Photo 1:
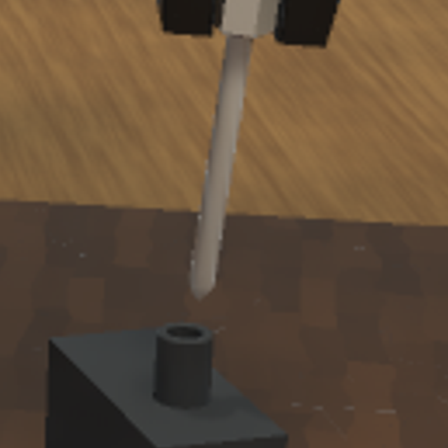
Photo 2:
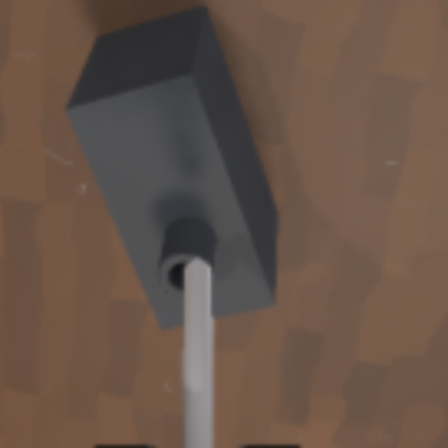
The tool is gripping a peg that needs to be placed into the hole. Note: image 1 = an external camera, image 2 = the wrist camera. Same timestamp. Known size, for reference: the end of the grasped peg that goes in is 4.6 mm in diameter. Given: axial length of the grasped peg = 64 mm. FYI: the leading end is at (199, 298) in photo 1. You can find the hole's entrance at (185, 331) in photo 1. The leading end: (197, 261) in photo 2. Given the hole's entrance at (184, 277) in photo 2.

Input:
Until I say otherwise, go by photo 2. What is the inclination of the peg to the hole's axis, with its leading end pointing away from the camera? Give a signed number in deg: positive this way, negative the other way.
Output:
-4.3
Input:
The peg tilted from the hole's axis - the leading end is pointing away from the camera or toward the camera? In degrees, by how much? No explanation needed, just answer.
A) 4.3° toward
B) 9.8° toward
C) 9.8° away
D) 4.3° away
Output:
A
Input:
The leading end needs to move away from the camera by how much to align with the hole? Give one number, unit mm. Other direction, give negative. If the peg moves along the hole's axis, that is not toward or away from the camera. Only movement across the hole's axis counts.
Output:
6.8
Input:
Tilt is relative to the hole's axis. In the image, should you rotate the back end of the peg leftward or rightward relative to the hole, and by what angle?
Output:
Leftward, 5.1°
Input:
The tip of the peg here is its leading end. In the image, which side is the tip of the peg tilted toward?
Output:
Left
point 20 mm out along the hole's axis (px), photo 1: (191, 228)
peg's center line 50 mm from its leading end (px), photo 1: (238, 45)
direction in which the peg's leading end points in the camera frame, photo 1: [-0.06, 0.92, 0.38]
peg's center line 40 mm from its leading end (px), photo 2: (197, 427)
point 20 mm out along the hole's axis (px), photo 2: (173, 344)
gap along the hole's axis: 4.1 mm
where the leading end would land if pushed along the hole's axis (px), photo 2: (199, 248)
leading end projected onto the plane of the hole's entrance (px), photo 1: (197, 319)
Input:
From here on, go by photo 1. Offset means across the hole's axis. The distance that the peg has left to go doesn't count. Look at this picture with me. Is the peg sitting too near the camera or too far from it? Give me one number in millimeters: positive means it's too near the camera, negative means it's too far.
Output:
-6.7 mm
